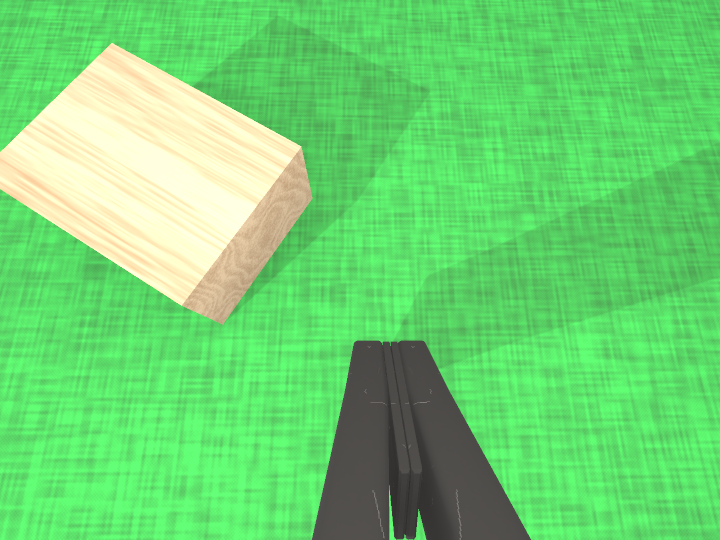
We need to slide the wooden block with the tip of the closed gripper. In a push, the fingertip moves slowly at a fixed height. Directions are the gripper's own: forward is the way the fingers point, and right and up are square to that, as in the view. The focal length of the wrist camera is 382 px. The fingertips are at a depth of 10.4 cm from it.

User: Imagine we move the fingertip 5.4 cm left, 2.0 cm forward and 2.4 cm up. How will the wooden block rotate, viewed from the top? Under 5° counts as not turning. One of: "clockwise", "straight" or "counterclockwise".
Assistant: clockwise

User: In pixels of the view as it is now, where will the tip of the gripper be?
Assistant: [203, 258]

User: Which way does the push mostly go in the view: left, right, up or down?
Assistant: left

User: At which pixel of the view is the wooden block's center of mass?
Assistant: [169, 188]

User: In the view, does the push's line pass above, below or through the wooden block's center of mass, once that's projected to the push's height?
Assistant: Below it

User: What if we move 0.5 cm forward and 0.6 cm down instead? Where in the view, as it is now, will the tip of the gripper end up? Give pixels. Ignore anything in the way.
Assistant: [386, 375]

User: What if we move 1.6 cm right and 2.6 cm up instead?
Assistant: [458, 279]
